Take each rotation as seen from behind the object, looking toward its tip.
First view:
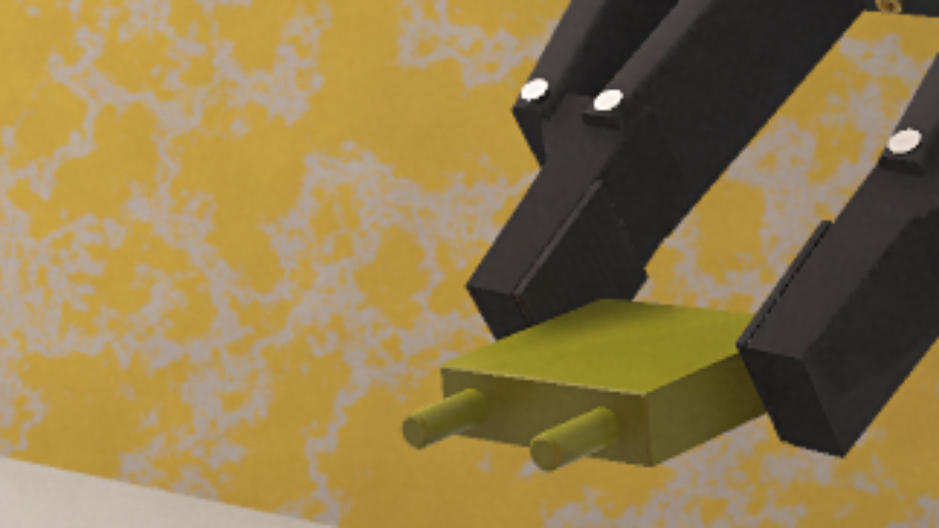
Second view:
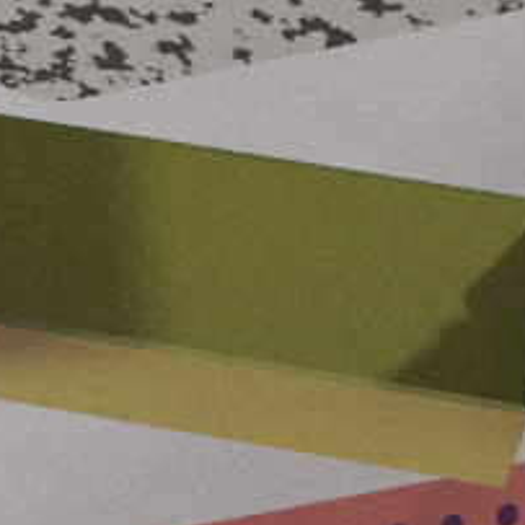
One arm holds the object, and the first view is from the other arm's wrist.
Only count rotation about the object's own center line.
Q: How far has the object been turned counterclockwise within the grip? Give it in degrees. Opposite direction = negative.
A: -5.7

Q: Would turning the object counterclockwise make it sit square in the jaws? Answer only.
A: Yes
